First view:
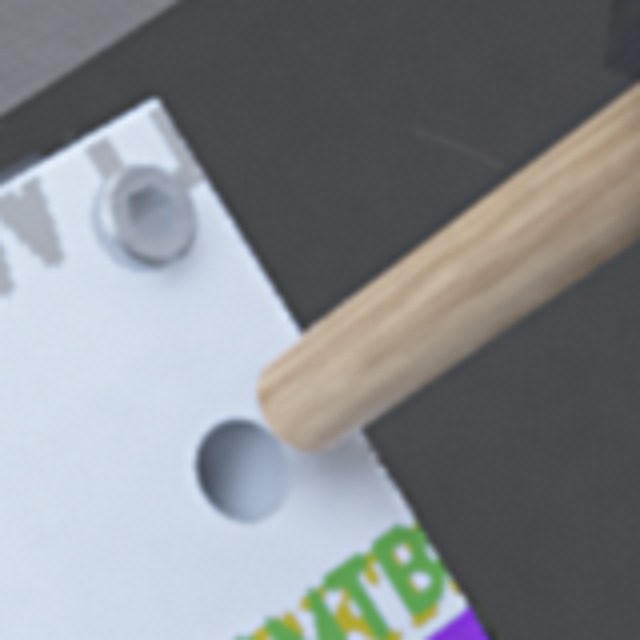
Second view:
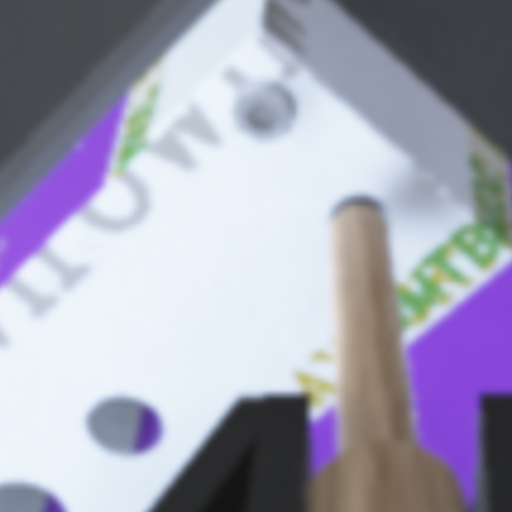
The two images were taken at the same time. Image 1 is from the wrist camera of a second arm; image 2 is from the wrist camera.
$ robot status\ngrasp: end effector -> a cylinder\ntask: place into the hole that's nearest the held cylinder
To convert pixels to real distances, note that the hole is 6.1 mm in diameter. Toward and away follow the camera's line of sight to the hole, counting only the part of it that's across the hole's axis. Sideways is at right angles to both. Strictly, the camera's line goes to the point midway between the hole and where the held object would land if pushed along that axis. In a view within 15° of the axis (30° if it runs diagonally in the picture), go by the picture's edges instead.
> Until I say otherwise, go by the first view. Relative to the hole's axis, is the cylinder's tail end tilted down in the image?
no

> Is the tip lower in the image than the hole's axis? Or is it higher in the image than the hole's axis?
higher

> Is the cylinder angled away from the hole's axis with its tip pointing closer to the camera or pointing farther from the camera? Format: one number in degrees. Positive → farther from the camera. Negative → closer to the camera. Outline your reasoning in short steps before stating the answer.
If it were straight, the cylinder would be seen about 32° from end-on
It's seen about 41° from end-on
Its tail end leans 41 - 32 = 9° farther from the camera, so its tip points closer to the camera
So: -9

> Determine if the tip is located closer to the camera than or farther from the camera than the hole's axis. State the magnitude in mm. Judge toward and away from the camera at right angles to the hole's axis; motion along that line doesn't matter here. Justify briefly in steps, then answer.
The first view: tip at [301, 403], hole at [243, 470]
The second view: tip at [358, 234], hole at [359, 220]
Let g be the gap along the axis, d the offset away from the first view's camera, and s the offset downward in the first view
s ≈ -1.9 mm
In the first view it looks 4.5 mm out along the axis: 0.5 g + 0.86 d + 0.01 s = 4.5
In the second view it looks 1.3 mm out along the axis: 0.53 g - 0.56 d + 0.63 s = 1.3
Solving: g = 6.4 mm, d = 1.6 mm
So: farther, 1.6 mm

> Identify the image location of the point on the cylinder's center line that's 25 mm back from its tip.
[576, 206]

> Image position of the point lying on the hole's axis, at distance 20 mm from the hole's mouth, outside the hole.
[421, 383]

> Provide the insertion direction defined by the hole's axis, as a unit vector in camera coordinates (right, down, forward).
[-0.47, 0.20, 0.86]

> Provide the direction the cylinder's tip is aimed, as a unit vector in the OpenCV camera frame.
[-0.54, 0.34, 0.77]

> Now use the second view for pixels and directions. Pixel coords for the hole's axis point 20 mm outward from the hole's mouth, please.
[355, 342]

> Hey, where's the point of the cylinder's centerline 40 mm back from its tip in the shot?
[379, 451]

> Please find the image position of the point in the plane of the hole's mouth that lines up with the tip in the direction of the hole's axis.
[359, 199]

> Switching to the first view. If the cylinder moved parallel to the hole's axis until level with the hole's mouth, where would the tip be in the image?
[249, 430]
